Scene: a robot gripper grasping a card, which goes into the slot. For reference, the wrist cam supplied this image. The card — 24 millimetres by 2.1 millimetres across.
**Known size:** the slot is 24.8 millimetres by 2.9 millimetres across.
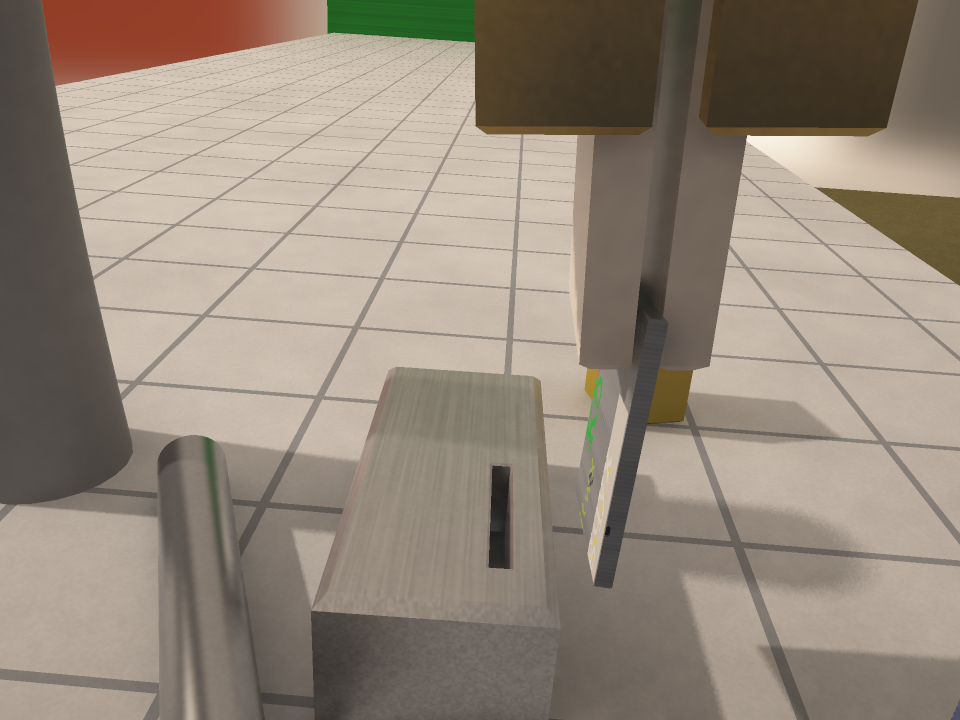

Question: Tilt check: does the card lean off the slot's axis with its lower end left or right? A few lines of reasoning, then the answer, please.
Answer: Lower end at [591, 535]
30 mm back along its center line: [636, 311]
If it were straight, that would be at [622, 319]
The difference has a component of 15.4 px right
At about 8.77 px/mm, that's 15.4 / 8.77 = 1.8 mm
Its back end leans asin(1.8 / 30) = 3° that way, so its lower end points left
Final answer: left

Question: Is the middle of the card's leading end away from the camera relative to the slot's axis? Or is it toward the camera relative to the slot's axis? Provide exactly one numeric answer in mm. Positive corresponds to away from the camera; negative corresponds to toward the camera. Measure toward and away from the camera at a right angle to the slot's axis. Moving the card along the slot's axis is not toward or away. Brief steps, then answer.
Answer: Lower end at [591, 535], slot at [500, 510]
Gap along the axis ≈ 4.1 mm
Pushed straight in, it lands at [587, 561]
Its miss has a component of 38.9 px toward the camera
Scale that way ≈ 4.42 px/mm
Offset = 38.9 / 4.42 = 8.8 mm
Final answer: -8.8

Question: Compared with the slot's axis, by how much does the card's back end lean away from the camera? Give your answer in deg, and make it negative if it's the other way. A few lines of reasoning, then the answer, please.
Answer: If it were straight, the card would be seen about 54° from end-on
It's seen about 62° from end-on
Its back end leans 62 - 54 = 8° away from the camera, so its lower end points toward the camera
Final answer: 8

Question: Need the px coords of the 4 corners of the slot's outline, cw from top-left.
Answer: [492, 463], [510, 464], [510, 567], [488, 565]

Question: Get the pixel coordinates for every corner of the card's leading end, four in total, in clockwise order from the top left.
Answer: [574, 492], [589, 494], [611, 589], [593, 587]
